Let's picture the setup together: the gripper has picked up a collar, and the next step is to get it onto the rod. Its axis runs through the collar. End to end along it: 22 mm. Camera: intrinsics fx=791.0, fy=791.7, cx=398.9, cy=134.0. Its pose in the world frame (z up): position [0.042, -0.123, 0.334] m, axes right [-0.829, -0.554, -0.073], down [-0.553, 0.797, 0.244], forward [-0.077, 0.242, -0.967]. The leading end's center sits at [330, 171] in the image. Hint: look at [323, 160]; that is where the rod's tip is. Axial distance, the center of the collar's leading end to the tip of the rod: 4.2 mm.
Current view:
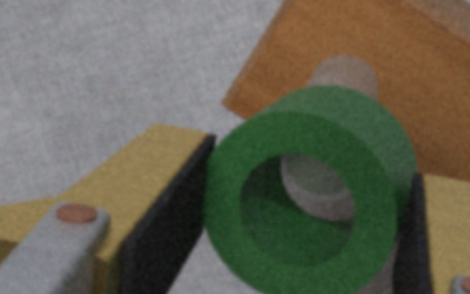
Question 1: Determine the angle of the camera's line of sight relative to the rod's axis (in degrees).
20°
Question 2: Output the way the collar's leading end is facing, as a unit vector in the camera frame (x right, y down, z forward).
[0.18, -0.26, 0.95]
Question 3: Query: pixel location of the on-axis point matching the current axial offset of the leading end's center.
[321, 167]
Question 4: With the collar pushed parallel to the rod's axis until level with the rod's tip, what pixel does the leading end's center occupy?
[332, 164]
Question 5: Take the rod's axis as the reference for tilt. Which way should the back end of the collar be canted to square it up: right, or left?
It should be canted right.
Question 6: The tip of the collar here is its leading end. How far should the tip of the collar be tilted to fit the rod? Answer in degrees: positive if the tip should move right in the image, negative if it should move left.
-10°
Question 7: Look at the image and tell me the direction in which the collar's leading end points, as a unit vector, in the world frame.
[-0.08, -0.08, -0.99]
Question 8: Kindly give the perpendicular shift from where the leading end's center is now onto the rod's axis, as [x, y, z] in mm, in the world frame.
[1.9, 0.3, 0.2]
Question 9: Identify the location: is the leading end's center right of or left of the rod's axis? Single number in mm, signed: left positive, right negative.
-2
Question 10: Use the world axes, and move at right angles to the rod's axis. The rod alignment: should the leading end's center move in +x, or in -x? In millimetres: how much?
+x, 2 mm
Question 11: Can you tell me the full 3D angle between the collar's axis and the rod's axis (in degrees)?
11°
